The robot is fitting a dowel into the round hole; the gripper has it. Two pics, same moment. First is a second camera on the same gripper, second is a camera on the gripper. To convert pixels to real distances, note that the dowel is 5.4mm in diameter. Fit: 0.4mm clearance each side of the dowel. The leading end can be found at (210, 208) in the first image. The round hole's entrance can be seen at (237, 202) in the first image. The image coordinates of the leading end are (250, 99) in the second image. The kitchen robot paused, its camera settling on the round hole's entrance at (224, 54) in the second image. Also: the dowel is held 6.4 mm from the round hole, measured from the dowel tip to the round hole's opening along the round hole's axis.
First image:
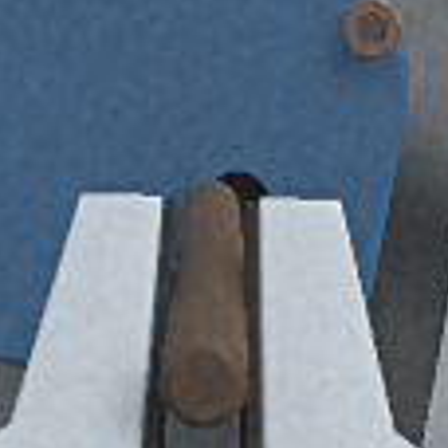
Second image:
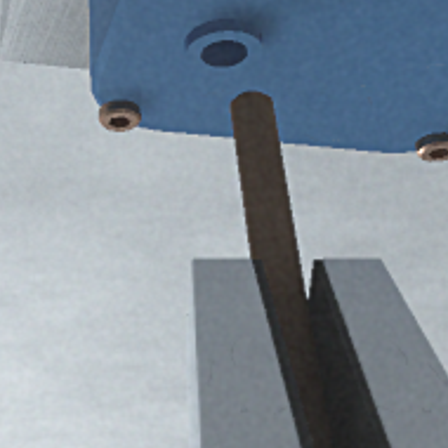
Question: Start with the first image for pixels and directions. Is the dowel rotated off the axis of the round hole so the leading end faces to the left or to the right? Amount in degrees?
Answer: 0°
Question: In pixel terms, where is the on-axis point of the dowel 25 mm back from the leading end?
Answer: (208, 274)
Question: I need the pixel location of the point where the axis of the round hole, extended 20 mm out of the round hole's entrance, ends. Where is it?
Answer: (240, 250)
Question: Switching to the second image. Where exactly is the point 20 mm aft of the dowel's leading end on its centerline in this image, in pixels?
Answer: (274, 254)
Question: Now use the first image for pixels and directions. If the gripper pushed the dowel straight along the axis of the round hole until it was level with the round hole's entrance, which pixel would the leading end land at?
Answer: (211, 195)
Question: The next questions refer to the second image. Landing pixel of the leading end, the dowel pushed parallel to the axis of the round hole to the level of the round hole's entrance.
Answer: (243, 57)
